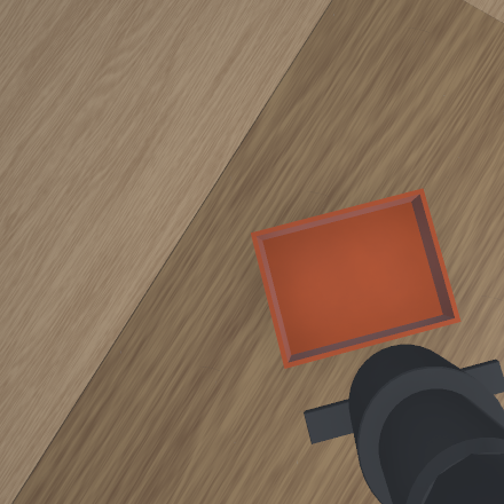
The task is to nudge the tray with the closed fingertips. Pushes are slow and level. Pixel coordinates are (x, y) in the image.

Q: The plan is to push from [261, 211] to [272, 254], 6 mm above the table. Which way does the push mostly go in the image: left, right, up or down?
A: down

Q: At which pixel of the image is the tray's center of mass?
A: [352, 277]

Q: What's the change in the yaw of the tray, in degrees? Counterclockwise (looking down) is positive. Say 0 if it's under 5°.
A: 11
